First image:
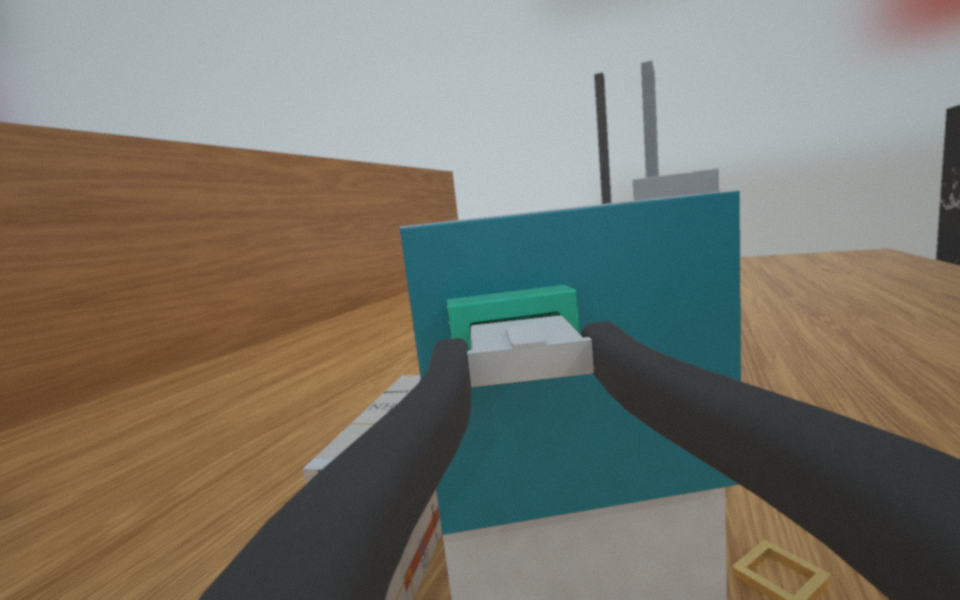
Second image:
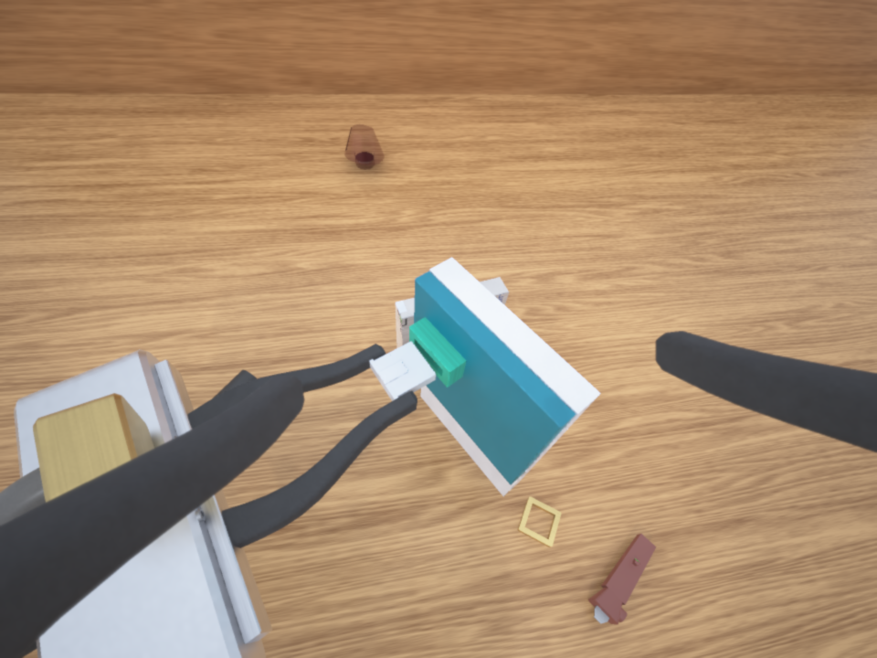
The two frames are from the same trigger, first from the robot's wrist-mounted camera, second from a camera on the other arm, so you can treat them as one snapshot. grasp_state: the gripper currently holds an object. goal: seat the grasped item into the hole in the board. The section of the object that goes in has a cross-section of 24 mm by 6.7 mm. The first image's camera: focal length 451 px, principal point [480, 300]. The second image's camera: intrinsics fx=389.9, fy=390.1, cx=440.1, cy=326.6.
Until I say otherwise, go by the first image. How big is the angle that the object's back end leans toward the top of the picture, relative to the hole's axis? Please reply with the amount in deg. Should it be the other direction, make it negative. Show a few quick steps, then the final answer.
Leading end at [517, 332]
20 mm back along its center line: [527, 356]
If it were straight, that would be at [535, 354]
The difference has a component of 1.4 px toward the bottom of the picture
At about 4.46 px/mm, that's 1.4 / 4.46 = 0.3 mm
Its back end leans asin(0.3 / 20) = 1° that way, so its leading end points toward the top of the picture
Answer: -1
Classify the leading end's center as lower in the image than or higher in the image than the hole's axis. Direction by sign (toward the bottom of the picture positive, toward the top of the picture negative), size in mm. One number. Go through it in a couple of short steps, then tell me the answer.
Leading end at [517, 332], hole at [516, 329]
Gap along the axis ≈ 3.0 mm
Pushed straight in, it lands at [515, 330]
Its miss has a component of 0.5 px toward the bottom of the picture
Scale that way ≈ 3.66 px/mm
Offset = 0.5 / 3.66 = 0.1 mm
Answer: 0.1
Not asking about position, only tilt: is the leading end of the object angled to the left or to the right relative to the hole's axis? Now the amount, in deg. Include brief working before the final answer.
Leading end at [517, 332]
20 mm back along its center line: [527, 356]
If it were straight, that would be at [535, 354]
The difference has a component of 7.1 px to the left
At about 4.54 px/mm, that's 7.1 / 4.54 = 1.6 mm
Its back end leans asin(1.6 / 20) = 5° that way, so its leading end points to the right
Answer: Right, 5°
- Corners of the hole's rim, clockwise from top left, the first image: [469, 322], [559, 310], [561, 336], [472, 348]
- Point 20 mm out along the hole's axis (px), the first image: [532, 350]
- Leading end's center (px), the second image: [423, 360]
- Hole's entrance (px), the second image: [427, 357]
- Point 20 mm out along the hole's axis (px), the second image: [397, 377]
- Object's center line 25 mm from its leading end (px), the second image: [382, 382]
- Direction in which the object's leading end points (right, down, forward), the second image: [0.82, -0.43, 0.37]
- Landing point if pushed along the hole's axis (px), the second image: [427, 357]
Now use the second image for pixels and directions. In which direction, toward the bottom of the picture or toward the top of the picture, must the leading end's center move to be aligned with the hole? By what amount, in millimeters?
0.0 mm
